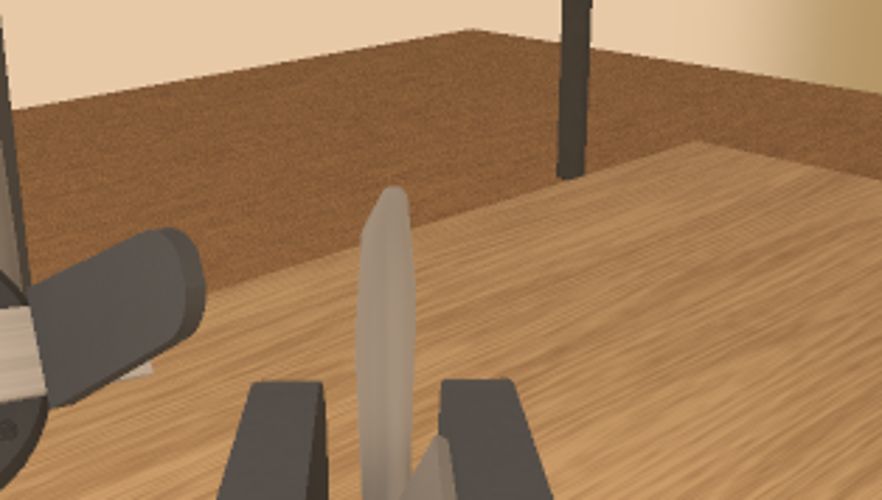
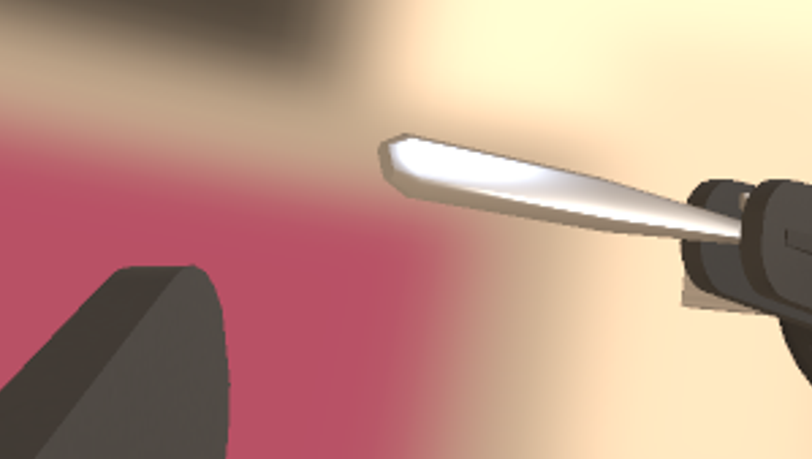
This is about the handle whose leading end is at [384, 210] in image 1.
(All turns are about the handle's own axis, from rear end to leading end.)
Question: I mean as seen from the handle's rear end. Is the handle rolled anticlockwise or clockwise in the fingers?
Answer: clockwise

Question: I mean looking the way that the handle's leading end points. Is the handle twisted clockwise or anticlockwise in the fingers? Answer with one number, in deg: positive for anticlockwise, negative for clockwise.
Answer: -27.5

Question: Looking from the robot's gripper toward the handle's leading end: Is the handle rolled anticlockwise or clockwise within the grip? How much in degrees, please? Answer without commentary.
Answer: clockwise, 27.5°

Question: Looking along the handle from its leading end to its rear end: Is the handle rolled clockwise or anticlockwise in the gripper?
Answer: anticlockwise
